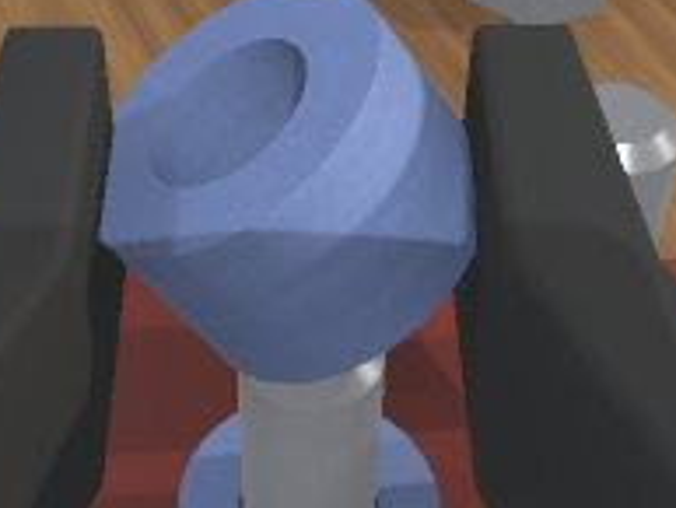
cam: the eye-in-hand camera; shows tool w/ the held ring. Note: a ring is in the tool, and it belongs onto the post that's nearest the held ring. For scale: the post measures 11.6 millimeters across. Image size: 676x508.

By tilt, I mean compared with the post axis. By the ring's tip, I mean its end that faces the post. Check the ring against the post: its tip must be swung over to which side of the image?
Left
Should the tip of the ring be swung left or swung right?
It should be swung left.
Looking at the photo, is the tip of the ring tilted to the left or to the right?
To the right.
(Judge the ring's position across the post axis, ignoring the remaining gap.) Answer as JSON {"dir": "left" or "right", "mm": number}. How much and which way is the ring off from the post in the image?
{"dir": "right", "mm": 2}
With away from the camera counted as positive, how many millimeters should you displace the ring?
3 mm
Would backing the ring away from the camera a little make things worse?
No
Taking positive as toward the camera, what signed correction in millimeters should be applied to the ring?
-3 mm
